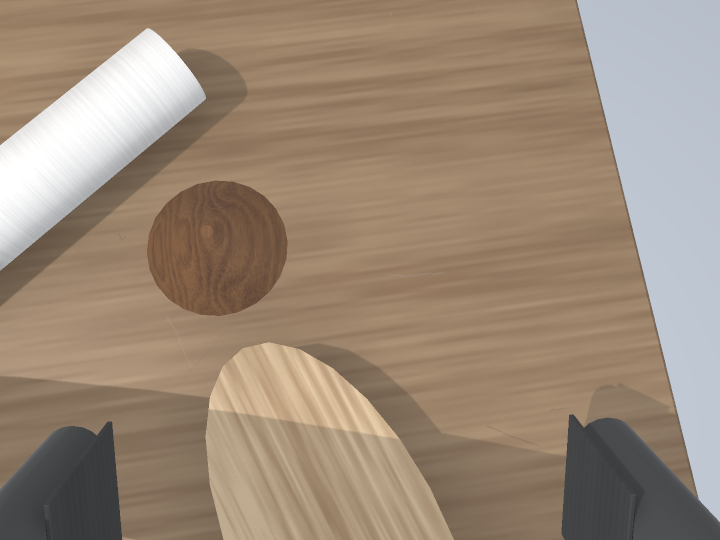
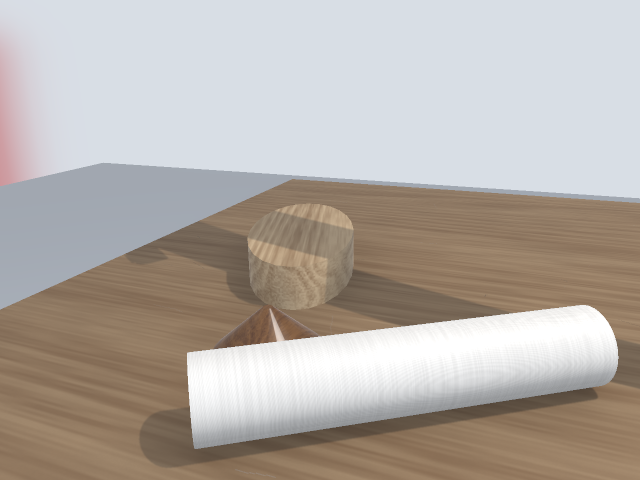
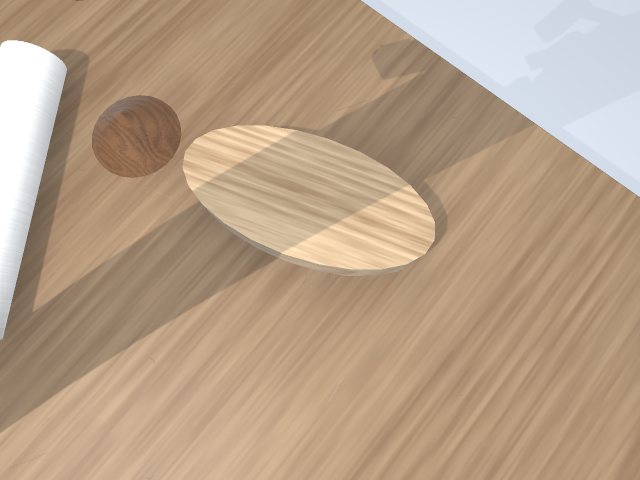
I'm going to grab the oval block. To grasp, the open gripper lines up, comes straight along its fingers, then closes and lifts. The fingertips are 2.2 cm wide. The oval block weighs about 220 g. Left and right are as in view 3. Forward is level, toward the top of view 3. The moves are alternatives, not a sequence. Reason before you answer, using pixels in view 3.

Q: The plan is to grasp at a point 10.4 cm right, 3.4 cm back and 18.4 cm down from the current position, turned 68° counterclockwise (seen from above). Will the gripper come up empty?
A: Open fingertips: (406, 156) and (449, 255)
Their height above the table: 2.6 cm
Way in: clear.
The fingers overlap it by 0.4 cm from their tips.
They meet a corner or a slope.
That's too steep for friction to hold.
Answer: Yes.

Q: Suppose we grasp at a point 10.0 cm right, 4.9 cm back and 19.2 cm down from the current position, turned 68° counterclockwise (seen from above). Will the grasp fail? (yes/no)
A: Open fingertips: (400, 181) and (442, 280)
Their height above the table: 1.8 cm
Way in: a finger hits the oval block at (398, 176).
Answer: yes
